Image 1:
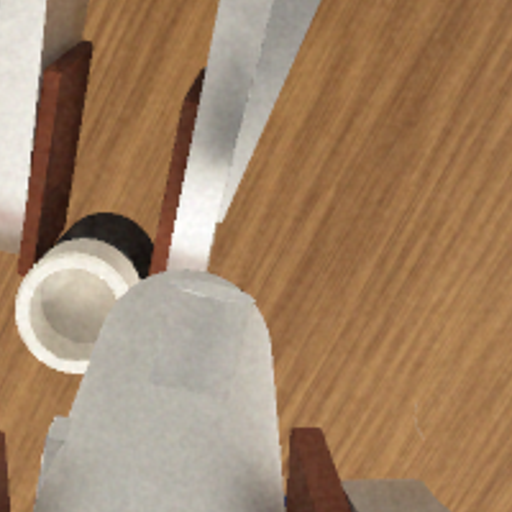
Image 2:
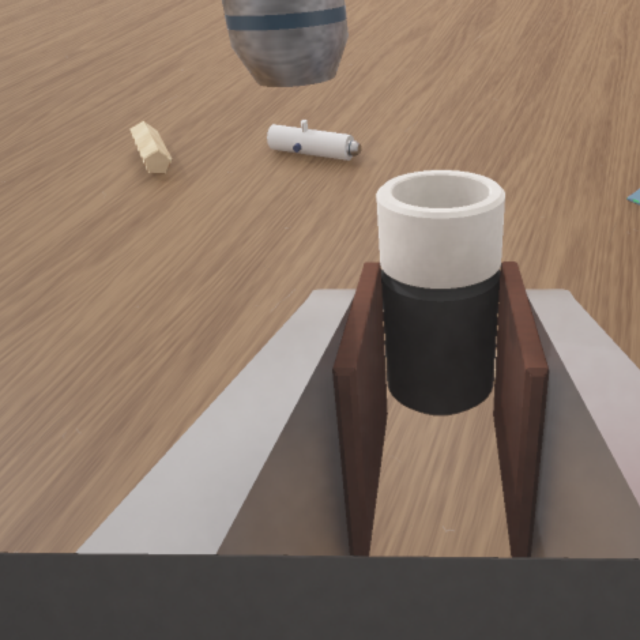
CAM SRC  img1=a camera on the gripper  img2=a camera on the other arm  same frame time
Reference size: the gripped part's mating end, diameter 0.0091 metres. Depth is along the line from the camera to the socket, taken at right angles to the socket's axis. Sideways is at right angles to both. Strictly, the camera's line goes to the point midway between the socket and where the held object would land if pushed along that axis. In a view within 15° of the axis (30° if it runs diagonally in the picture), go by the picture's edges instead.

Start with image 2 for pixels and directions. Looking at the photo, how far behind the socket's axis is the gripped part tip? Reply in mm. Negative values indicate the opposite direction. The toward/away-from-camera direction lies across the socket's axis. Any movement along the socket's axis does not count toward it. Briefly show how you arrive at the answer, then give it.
Image 2: tip at (296, 79), socket at (440, 189)
Image 1: tip at (186, 336), socket at (74, 315)
Let g be the gap along the axis, d the offset away from image 2's camera, and s the offset to the right in image 2
s ≈ -12.0 mm
In image 2 it looks 8.8 mm out along the axis: 0.94 g + 0.34 d + 0.04 s = 8.8
In image 1 it looks -4.2 mm out along the axis: 0.3 g + 0.84 d + 0.46 s = -4.2
Solving: g = 10.7 mm, d = -2.2 mm
So: -2.2

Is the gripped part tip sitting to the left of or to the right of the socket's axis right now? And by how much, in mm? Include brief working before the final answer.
Tip at (296, 79), socket at (440, 189)
Gap along the axis ≈ 10.6 mm
Pushed straight in, it lands at (311, 203)
Its miss has a component of 129.8 px to the left
Scale that way ≈ 10.83 px/mm
Offset = 129.8 / 10.83 = 12.0 mm
So: 12.0 mm left

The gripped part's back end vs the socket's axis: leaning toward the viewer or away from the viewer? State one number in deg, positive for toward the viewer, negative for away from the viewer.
0
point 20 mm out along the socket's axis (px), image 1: (34, 375)
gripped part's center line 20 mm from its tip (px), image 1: (176, 411)
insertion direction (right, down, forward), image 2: [0.01, 0.84, 0.54]
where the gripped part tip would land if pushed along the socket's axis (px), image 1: (195, 306)

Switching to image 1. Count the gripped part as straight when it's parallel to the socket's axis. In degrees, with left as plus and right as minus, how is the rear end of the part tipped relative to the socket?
-3°

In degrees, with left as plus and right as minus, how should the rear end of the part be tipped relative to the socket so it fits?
+3°
